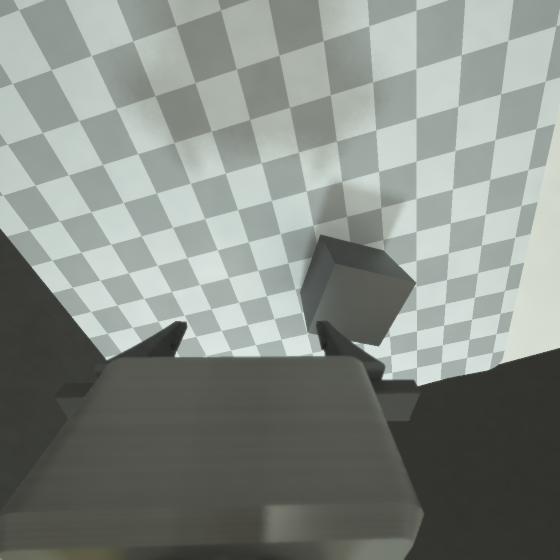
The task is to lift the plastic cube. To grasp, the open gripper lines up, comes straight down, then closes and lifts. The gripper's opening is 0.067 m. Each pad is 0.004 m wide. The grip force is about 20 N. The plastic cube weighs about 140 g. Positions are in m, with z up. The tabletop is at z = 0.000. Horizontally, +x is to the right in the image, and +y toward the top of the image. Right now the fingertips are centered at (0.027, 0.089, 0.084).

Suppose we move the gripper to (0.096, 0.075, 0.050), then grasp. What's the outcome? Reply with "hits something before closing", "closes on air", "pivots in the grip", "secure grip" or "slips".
secure grip

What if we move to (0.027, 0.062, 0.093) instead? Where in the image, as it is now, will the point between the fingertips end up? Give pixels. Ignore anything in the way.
(253, 374)

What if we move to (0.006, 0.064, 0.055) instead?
(225, 327)

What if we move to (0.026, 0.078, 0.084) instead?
(252, 340)

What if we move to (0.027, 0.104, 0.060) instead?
(253, 277)

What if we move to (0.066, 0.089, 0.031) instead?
(311, 276)

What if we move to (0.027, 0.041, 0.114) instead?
(253, 437)

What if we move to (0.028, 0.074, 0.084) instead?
(254, 345)

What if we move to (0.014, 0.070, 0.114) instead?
(220, 399)
